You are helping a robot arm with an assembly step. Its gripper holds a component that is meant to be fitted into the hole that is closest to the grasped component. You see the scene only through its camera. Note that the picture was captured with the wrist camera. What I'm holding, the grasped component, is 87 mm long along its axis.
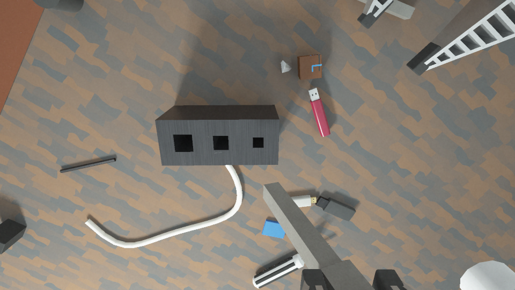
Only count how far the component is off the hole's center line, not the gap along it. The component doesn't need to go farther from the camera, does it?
Yes, it does.
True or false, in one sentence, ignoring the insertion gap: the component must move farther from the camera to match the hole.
True, it must move farther from the camera.
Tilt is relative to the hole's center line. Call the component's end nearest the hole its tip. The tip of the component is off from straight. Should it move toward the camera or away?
away
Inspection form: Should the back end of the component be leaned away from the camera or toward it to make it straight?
The back end should be leaned 5.3° toward the camera.
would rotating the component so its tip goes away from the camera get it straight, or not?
yes
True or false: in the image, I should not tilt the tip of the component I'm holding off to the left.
True
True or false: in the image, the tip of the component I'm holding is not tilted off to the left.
False
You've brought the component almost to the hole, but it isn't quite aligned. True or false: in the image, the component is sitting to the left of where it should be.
False
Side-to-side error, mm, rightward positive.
5.9 mm
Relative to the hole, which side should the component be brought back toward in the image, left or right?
Left
